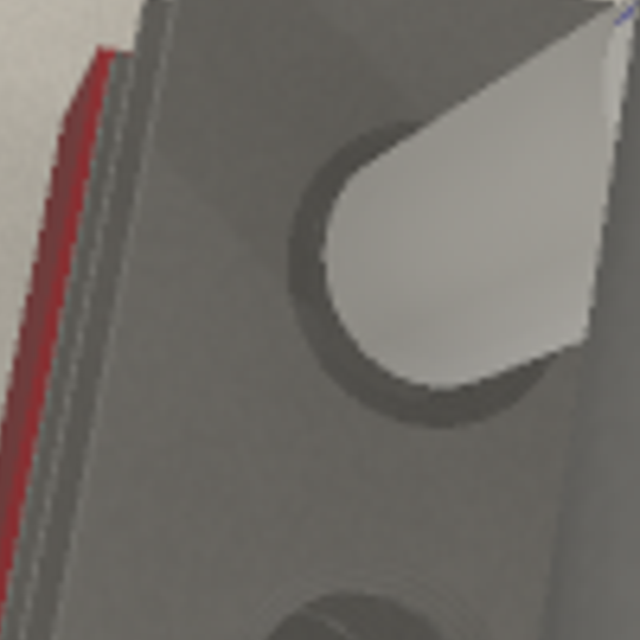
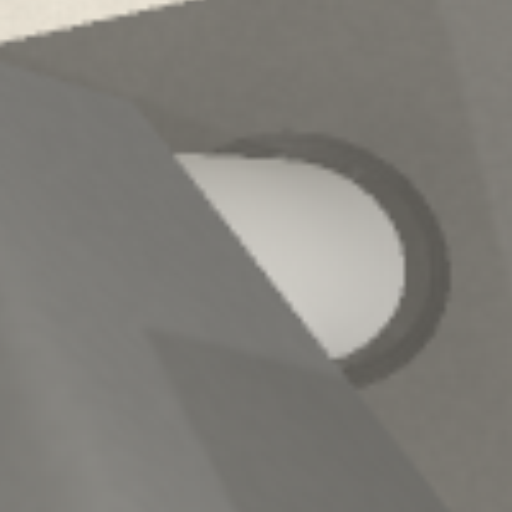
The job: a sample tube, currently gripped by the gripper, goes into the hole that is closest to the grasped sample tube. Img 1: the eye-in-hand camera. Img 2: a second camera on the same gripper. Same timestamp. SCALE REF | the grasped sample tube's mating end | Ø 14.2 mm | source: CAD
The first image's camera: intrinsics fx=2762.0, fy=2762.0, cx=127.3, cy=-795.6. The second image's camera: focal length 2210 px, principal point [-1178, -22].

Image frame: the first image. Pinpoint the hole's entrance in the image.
[429, 270]

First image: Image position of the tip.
[428, 266]

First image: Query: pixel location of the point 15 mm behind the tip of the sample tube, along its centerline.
[510, 225]

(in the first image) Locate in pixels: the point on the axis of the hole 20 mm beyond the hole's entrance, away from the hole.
[506, 215]

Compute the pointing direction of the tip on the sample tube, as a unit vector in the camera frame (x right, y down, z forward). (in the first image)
[-0.22, 0.49, 0.85]

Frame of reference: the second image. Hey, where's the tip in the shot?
[286, 261]

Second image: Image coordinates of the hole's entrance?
[295, 262]

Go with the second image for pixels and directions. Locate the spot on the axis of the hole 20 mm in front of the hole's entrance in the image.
[169, 277]

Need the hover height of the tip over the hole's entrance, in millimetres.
0.8 mm

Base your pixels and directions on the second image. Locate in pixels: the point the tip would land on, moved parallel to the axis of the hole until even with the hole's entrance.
[291, 261]

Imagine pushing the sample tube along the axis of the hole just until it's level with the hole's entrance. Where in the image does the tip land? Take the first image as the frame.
[425, 268]

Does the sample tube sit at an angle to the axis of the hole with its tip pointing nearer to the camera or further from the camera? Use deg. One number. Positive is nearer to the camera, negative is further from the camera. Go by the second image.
-5.6

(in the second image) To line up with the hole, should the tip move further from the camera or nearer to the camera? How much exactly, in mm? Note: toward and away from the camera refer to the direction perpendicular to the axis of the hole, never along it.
Nearer, 0.3 mm

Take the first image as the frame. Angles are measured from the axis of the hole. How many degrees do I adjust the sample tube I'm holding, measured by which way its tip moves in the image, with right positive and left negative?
5.8°

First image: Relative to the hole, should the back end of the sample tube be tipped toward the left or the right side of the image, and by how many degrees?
Toward the left side, 5.8 degrees
